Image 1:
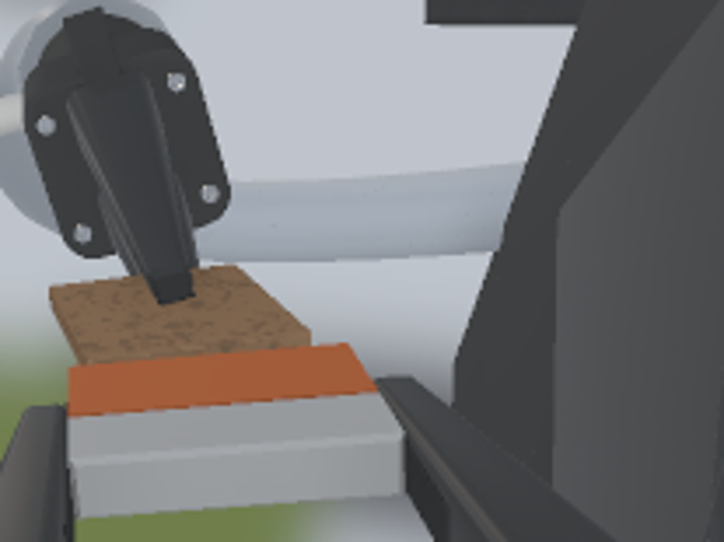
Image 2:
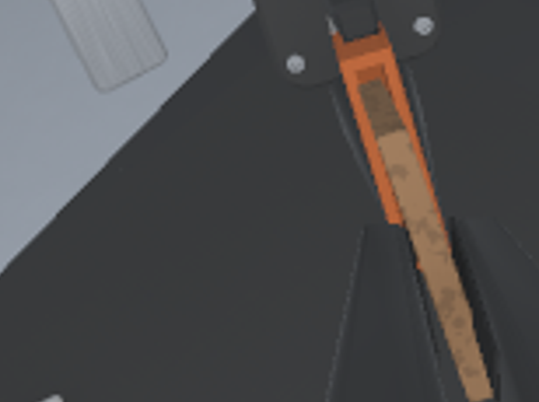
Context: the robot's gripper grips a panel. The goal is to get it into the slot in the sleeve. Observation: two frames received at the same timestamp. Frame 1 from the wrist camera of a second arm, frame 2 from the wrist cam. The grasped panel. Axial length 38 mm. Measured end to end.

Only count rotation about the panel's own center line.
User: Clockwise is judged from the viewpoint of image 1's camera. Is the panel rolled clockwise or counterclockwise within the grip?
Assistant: Clockwise
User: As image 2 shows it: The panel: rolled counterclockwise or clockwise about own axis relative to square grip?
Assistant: Counterclockwise
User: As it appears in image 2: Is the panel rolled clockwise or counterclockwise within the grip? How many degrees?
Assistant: Counterclockwise, 15 deg
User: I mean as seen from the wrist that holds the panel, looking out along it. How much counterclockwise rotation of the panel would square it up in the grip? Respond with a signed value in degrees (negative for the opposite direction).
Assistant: -15
